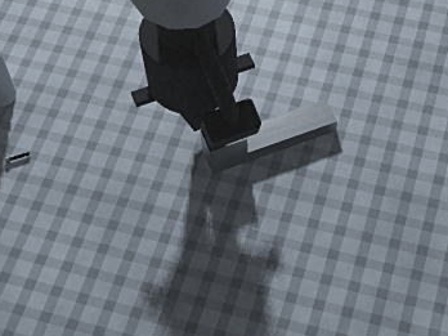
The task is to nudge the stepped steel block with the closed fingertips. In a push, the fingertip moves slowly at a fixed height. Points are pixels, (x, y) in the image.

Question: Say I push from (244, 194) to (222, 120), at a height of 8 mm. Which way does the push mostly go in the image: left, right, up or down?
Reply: up

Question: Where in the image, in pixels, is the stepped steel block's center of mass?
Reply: (256, 137)

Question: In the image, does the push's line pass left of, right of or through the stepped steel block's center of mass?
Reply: Left of it

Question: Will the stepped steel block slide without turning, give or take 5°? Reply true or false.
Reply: false
